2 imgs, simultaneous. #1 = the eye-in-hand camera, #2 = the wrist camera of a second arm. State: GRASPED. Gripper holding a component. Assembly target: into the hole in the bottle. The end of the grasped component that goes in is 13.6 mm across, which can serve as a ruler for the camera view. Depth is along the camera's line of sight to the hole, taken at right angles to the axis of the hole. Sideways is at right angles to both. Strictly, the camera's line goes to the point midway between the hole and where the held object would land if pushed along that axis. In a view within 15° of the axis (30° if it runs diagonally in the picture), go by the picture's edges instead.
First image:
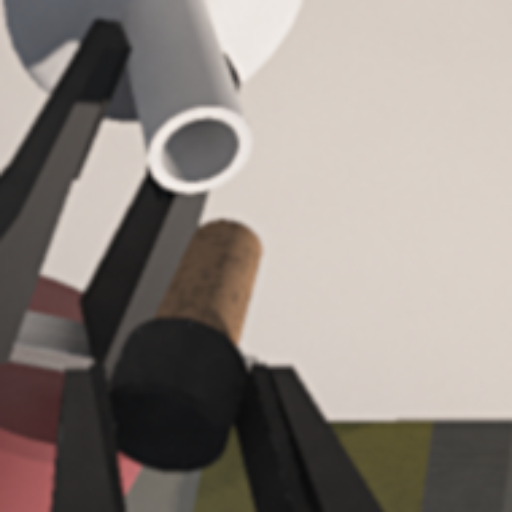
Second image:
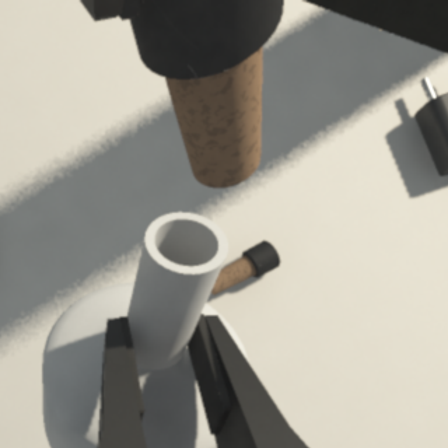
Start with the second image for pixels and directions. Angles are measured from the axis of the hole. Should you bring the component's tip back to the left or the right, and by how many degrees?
The left, 18°
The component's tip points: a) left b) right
b
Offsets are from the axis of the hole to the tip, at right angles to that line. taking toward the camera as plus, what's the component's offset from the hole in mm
+1.1 mm
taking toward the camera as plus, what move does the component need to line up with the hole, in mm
-1.1 mm
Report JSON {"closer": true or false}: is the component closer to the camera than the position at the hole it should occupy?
{"closer": true}
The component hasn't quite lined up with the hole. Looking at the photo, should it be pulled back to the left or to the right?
It should be pulled back to the left.
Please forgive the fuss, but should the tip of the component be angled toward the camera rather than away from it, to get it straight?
Yes
